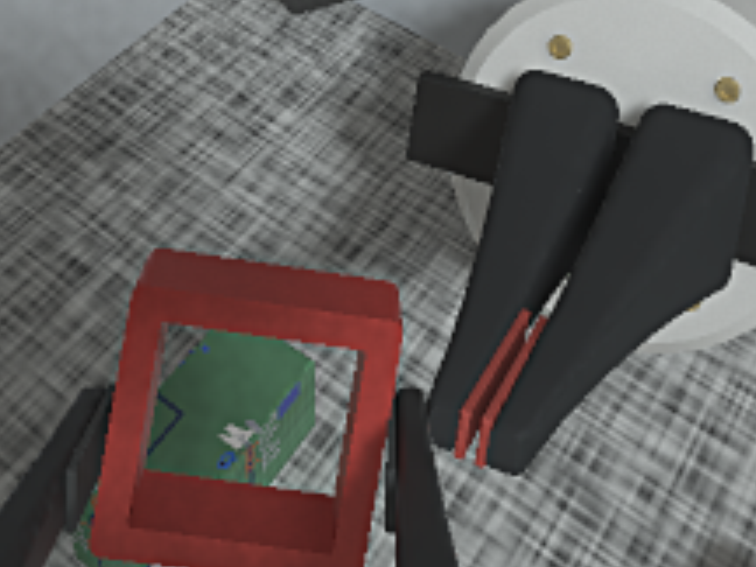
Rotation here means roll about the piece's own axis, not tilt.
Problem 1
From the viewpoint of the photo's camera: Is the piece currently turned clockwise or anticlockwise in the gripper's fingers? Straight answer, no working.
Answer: clockwise

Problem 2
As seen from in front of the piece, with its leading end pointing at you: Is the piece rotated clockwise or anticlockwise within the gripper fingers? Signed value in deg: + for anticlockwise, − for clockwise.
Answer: 9.6
